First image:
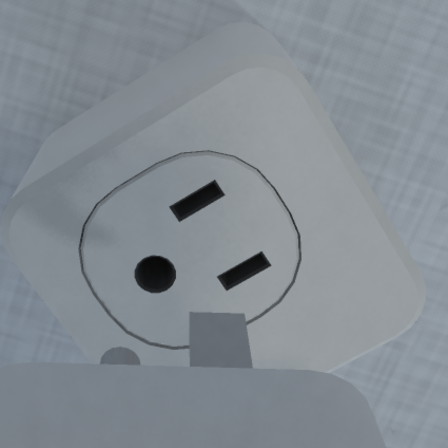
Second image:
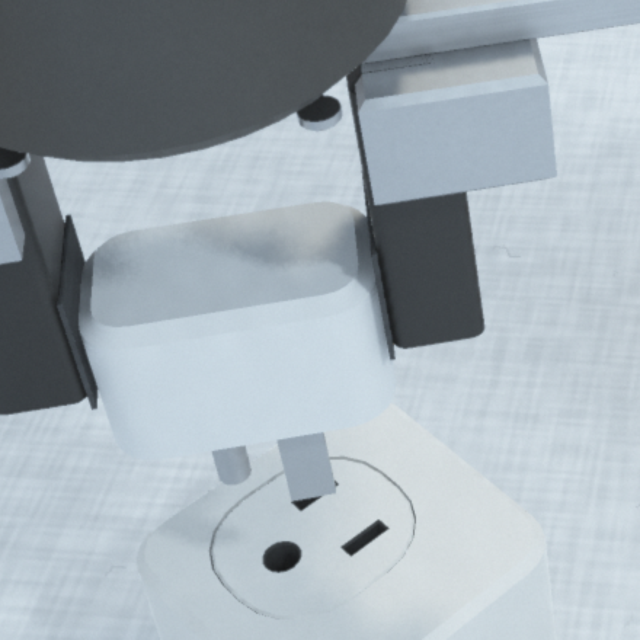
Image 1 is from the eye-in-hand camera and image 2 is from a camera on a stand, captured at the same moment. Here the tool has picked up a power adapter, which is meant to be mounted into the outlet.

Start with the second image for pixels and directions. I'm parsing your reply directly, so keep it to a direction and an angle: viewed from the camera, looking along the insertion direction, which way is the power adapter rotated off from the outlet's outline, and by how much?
clockwise 34°

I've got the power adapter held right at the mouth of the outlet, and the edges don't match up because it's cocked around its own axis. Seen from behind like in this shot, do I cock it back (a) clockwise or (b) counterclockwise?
b

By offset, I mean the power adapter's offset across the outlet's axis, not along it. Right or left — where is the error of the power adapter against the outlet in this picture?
Left

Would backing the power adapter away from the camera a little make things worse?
No

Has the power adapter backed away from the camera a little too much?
No
